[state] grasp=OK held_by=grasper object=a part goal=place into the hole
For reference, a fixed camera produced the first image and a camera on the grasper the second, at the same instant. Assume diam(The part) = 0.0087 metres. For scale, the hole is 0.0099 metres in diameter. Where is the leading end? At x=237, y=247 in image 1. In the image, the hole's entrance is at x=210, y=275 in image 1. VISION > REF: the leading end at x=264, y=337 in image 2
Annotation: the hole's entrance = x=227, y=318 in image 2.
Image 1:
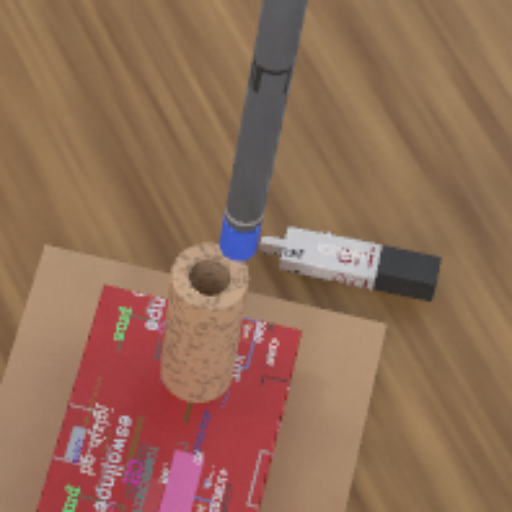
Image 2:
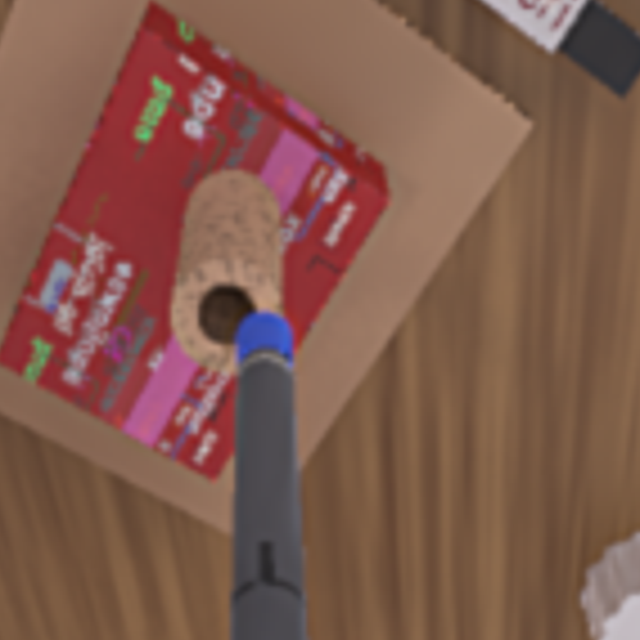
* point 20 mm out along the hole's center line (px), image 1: x=216, y=228
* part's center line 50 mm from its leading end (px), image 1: x=261, y=122
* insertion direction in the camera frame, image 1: [0.00, 0.49, 0.87]
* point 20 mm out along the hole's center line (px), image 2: x=223, y=371
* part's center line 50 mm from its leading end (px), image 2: x=266, y=506
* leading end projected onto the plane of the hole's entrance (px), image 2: x=264, y=314
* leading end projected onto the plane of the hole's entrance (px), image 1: x=234, y=267
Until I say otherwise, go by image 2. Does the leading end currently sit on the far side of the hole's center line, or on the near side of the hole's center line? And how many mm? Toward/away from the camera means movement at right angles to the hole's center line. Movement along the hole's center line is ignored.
near side, 0.9 mm
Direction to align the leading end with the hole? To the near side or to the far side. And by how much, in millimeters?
far side, 0.9 mm
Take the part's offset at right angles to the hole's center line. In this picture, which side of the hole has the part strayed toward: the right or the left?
It has strayed toward the right.
